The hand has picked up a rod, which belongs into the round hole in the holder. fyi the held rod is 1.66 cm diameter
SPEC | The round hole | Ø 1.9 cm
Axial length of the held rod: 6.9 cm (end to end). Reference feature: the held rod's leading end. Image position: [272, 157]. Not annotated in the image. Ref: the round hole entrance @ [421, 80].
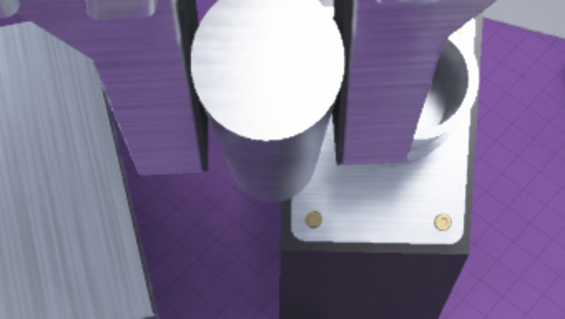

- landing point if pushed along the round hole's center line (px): [273, 163]
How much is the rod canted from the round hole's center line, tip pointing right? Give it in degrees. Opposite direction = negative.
+0.3
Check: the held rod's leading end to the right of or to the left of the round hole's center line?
left
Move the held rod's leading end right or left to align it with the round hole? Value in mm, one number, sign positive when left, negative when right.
-30
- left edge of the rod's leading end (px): [228, 157]
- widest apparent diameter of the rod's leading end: 90 px
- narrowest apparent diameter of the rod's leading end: 87 px
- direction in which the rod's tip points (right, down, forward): [0.02, -0.11, 0.99]
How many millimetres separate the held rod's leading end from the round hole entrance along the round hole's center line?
Unclear from nearly end-on: probably 5 to 24 mm. A side view would settle it.
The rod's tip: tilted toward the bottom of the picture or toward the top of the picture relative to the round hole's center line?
down
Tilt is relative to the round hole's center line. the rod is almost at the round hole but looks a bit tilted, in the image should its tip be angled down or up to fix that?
its tip should be angled up.
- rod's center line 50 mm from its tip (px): [269, 99]
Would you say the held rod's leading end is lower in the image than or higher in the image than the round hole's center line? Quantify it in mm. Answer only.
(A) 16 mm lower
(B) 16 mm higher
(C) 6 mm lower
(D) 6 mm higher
A
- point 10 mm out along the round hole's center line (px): [430, 70]
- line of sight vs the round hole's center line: 13.5°
